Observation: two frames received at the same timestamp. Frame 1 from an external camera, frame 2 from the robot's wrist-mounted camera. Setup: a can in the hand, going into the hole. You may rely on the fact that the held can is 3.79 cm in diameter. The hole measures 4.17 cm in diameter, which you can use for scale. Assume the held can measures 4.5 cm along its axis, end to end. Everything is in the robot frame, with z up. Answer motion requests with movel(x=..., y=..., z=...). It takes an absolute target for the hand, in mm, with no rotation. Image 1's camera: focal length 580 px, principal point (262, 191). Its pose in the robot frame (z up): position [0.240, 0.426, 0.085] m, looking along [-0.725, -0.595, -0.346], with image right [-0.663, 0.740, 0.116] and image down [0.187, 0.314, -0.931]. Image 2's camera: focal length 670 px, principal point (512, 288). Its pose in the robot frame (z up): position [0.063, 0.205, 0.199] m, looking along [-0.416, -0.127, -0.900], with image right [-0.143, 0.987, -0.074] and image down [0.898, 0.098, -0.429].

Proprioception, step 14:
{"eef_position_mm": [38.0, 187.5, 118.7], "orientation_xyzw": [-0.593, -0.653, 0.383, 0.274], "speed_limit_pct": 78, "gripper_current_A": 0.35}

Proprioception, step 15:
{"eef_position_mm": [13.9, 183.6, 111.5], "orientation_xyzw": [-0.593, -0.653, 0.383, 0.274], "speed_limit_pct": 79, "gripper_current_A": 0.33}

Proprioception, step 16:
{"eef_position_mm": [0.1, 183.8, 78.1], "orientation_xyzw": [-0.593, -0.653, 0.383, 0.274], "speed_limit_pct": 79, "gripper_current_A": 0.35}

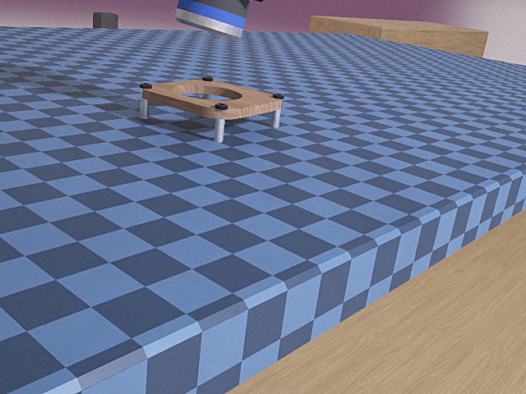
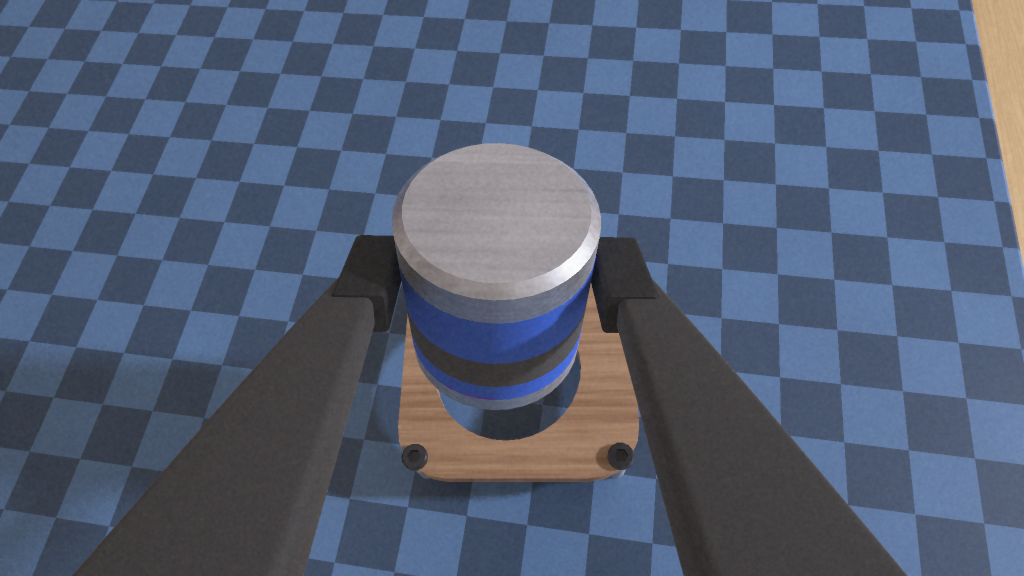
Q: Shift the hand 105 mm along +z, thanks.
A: movel(x=0.1, y=183.8, z=183.1)
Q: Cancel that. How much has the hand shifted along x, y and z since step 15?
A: [-13.8, 0.2, -33.4]
